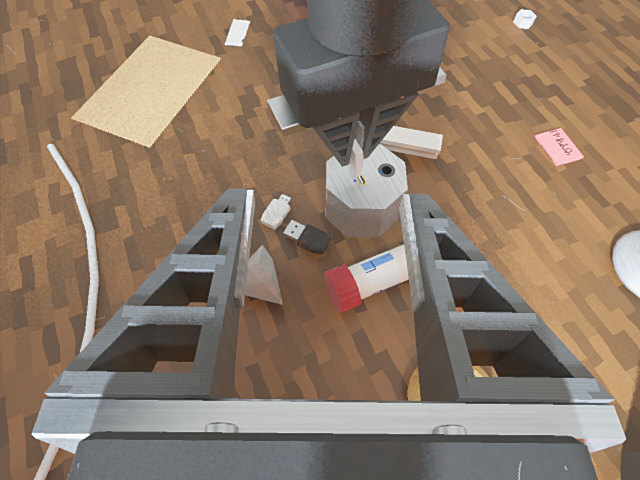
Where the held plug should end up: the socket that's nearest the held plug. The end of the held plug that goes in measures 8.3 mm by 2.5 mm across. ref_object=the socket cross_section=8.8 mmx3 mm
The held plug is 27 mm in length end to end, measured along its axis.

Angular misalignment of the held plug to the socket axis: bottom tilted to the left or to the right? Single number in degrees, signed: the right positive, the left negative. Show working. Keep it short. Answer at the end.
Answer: Bottom at x=353, y=175
20 mm back along its center line: x=355, y=154
If it were straight, that would be at x=356, y=155
The difference has a component of 1.1 px to the left
At about 1.65 px/mm, that's 1.1 / 1.65 = 0.7 mm
Its tail end leans asin(0.7 / 20) = 2° that way, so its bottom points to the right
Answer: +2
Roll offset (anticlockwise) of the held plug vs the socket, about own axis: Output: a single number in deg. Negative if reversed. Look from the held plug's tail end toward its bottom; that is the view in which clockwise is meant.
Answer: +1
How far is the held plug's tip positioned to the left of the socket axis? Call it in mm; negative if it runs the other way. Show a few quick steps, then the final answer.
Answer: Bottom at x=353, y=175, socket at x=360, y=178
Gap along the axis ≈ 6.5 mm
Pushed straight in, it lands at x=352, y=181
Its miss has a component of 7.5 px to the left
Scale that way ≈ 1.51 px/mm
Offset = 7.5 / 1.51 = 5.0 mm
Answer: +5.0
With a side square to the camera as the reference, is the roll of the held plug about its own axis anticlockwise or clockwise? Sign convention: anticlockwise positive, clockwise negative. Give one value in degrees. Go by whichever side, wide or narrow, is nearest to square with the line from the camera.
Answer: +28
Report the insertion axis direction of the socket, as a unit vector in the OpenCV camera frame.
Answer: [-0.01, 0.48, 0.88]
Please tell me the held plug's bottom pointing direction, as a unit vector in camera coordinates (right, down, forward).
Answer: [0.03, 0.49, 0.87]
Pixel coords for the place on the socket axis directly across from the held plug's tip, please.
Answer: x=361, y=172
